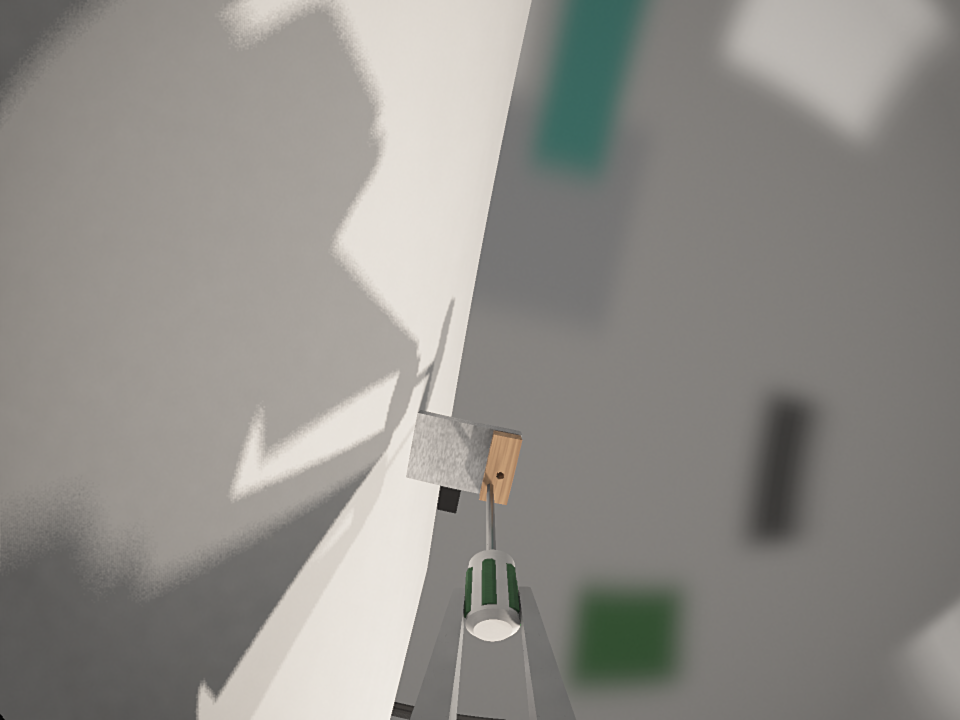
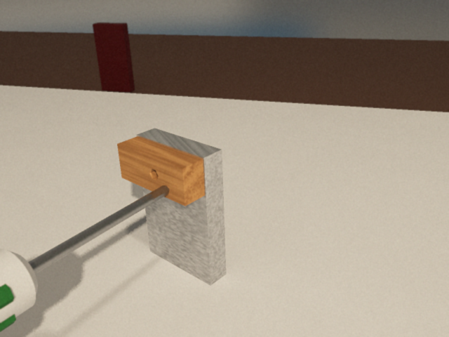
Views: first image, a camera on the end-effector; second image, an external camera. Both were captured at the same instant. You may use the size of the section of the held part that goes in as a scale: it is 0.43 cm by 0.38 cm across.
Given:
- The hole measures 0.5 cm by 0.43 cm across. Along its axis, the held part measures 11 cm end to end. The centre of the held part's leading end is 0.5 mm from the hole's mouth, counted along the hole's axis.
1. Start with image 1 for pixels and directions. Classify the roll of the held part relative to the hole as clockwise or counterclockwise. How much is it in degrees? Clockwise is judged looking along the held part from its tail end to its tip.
Hard to tell from this view: somewhere between 14 degrees clockwise and 21 degrees counterclockwise. I'd look again from closer, or from another side.
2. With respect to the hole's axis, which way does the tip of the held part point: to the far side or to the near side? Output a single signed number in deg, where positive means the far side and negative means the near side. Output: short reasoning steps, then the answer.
Tip at (490, 485)
50 mm back along its center line: (491, 536)
If it were straight, that would be at (490, 522)
The difference has a component of 14.8 px to the far side
At about 1.79 px/mm, that's 14.8 / 1.79 = 8.3 mm
Its tail end leans asin(8.3 / 50) = 10° that way, so its tip points to the near side
Final answer: -10
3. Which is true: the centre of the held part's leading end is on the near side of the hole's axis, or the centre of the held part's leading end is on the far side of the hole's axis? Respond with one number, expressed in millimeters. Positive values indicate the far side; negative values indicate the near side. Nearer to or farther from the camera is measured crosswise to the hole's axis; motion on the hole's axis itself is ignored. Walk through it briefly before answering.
Image 1: tip at (490, 485), hole at (500, 475)
Image 2: tip at (166, 189), hole at (153, 174)
Let g be the gap along the axis, d the offset away from image 1's camera, and s the offset to the right in image 1
s ≈ -6.2 mm
In image 1 it looks 5.9 mm out along the axis: 0.33 g + 0.94 d + 0.04 s = 5.9
In image 2 it looks -2.0 mm out along the axis: 0.83 g - 0.53 d - 0.16 s = -2.0
Solving: g = 0.5 mm, d = 6.4 mm
Final answer: 6.4
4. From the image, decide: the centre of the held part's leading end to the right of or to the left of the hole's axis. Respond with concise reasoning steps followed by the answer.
Tip at (490, 485), hole at (500, 475)
Gap along the axis ≈ 0.5 mm
Pushed straight in, it lands at (490, 485)
Its miss has a component of 10.3 px left
Scale that way ≈ 1.67 px/mm
Offset = 10.3 / 1.67 = 6.2 mm
Final answer: Left
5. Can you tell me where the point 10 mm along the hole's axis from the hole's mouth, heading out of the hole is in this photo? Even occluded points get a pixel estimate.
(500, 481)
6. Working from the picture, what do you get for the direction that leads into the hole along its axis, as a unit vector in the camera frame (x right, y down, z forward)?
[0.01, 0.00, 1.00]
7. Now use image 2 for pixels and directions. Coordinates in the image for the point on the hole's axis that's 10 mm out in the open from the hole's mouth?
(135, 183)
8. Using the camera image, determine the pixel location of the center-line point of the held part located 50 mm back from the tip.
(72, 244)
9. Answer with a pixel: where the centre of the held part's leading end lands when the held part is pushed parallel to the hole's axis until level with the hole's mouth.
(166, 189)
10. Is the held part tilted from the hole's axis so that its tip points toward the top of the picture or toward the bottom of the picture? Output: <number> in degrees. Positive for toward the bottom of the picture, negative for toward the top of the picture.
-3
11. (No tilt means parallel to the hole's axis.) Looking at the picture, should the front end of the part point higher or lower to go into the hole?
lower
